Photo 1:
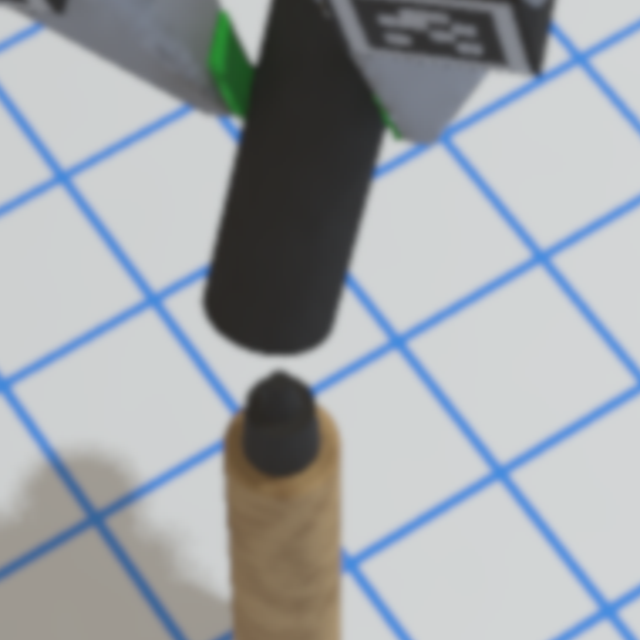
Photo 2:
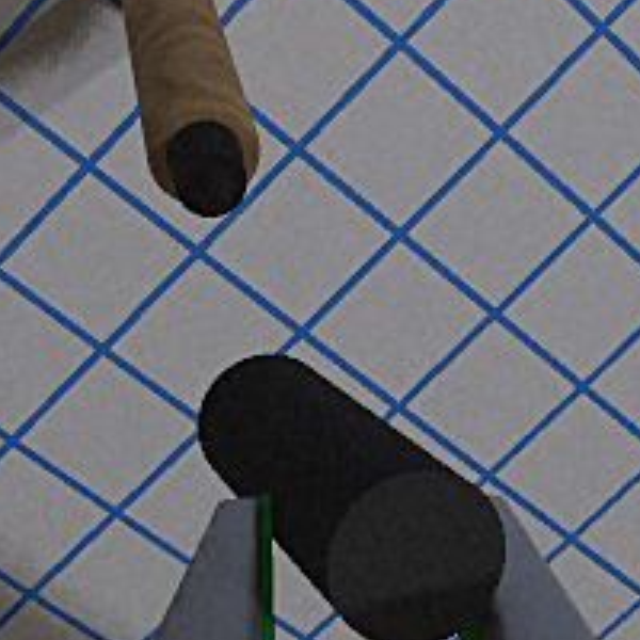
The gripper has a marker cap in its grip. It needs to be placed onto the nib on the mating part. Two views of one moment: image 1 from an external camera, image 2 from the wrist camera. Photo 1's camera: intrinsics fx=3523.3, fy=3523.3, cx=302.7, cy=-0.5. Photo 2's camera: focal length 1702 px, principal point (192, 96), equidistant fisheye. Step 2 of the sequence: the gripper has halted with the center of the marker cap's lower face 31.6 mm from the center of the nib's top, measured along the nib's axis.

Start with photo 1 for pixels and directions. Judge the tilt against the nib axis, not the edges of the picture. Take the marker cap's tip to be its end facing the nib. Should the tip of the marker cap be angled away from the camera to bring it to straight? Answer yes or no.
yes
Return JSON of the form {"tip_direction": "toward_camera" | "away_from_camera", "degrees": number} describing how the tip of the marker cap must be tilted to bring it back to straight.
{"tip_direction": "away_from_camera", "degrees": 15}
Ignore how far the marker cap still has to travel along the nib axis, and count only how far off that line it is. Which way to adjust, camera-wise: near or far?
Far.
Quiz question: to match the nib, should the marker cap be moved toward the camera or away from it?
Away from it
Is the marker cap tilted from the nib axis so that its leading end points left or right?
left
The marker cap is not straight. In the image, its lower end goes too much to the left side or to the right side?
left
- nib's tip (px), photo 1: (279, 379)
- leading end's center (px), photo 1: (268, 310)
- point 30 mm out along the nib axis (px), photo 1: (275, 238)
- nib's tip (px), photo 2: (216, 206)
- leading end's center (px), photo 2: (266, 422)
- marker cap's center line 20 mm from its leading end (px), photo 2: (321, 473)
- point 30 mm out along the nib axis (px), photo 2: (248, 332)
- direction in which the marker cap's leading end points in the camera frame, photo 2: [-0.21, -0.05, 0.98]
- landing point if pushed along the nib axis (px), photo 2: (231, 280)
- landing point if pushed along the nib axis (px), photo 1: (273, 456)
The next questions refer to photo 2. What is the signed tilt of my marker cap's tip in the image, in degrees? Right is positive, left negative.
-11°
